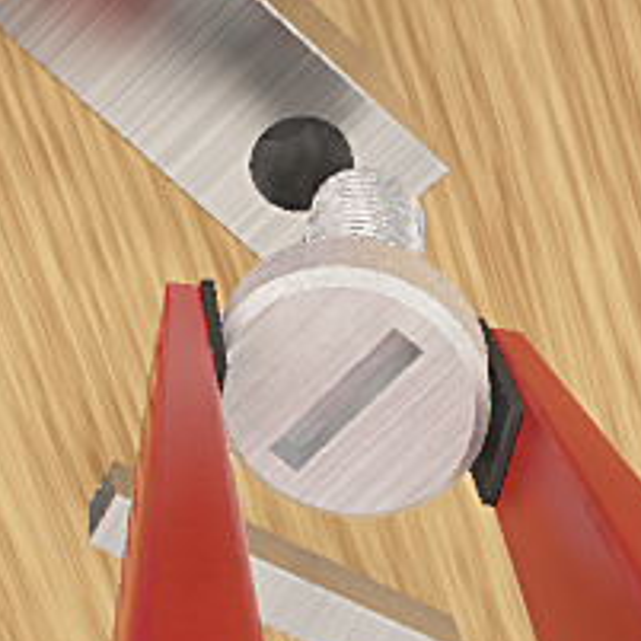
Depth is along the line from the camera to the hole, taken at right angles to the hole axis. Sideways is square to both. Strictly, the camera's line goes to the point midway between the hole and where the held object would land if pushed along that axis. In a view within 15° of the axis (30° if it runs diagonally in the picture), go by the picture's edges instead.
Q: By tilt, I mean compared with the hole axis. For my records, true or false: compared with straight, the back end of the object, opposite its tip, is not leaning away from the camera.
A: True
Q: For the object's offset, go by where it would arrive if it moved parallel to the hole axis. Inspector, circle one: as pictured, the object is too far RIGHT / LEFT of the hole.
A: Right
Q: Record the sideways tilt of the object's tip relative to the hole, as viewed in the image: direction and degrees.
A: Right, 10.9°
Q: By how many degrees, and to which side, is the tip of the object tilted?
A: 10.9° to the right
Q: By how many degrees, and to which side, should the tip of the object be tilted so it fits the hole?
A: 10.9° to the left
